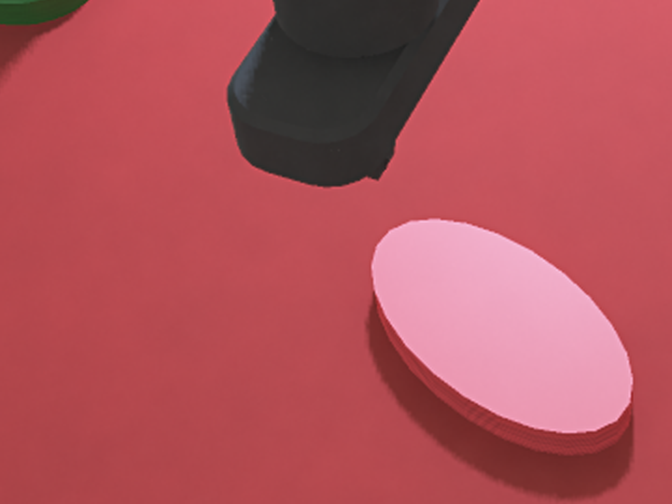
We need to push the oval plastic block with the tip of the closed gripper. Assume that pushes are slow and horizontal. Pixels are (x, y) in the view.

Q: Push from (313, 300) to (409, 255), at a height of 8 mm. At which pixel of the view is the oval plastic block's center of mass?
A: (499, 333)

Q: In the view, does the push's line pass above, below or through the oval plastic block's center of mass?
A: Above it

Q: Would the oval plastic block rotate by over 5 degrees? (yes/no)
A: yes
